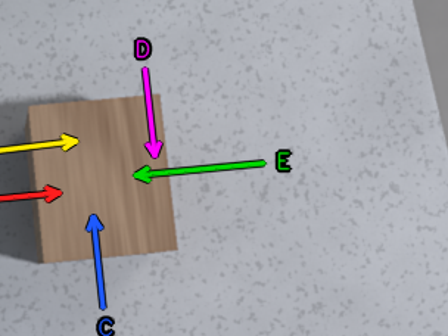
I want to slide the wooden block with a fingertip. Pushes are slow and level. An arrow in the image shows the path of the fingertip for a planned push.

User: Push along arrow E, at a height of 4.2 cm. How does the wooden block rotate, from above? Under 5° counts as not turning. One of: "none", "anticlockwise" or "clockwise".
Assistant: none
